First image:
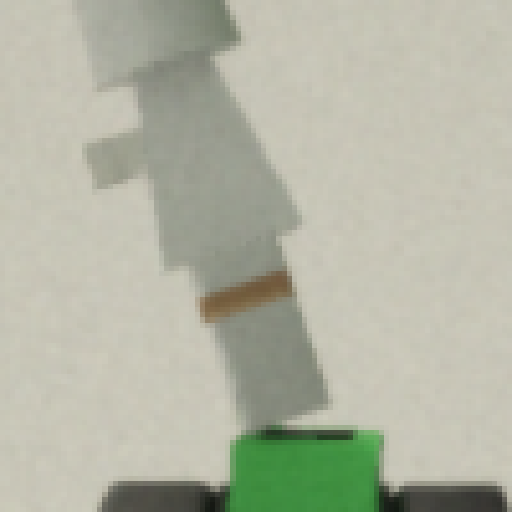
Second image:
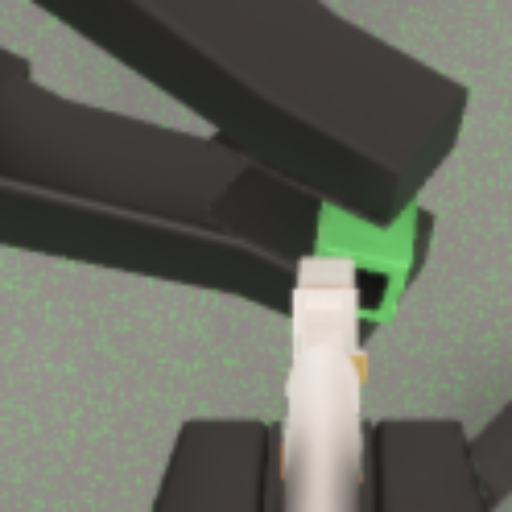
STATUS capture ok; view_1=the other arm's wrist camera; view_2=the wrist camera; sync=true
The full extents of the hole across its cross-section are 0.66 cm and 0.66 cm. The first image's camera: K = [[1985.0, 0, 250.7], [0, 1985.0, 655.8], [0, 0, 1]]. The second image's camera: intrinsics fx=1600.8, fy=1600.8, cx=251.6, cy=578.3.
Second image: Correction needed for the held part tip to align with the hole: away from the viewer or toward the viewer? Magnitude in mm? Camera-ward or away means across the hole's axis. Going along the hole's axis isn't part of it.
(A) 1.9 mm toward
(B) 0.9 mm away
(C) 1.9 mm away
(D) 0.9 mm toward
C
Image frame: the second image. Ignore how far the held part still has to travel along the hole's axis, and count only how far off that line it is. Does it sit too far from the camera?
No.
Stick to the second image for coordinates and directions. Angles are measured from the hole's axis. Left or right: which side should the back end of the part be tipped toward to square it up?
Left
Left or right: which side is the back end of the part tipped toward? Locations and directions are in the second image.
Right
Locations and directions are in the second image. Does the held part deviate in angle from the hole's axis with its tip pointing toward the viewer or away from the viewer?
Away
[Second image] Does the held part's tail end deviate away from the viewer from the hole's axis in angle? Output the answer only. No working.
No
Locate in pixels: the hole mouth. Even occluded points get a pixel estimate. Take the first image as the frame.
[309, 433]
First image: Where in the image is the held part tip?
[285, 419]
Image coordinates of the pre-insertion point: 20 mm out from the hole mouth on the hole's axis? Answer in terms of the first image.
[318, 148]
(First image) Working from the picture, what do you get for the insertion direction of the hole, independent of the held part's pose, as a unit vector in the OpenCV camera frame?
[-0.02, 0.98, 0.22]
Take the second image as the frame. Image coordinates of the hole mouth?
[357, 288]
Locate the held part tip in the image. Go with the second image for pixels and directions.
[326, 281]
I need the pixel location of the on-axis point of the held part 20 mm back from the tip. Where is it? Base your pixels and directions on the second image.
[324, 365]
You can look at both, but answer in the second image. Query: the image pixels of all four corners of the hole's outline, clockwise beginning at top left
[335, 262], [391, 274], [379, 312], [324, 301]
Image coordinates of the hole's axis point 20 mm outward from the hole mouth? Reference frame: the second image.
[341, 419]
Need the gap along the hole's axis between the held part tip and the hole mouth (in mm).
1.4
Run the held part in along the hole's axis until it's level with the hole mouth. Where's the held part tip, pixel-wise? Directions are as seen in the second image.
[327, 272]
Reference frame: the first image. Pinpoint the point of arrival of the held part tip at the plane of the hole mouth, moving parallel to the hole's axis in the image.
[284, 438]
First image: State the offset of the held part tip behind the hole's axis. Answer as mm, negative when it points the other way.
-3.8
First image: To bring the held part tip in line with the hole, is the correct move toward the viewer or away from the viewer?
Away
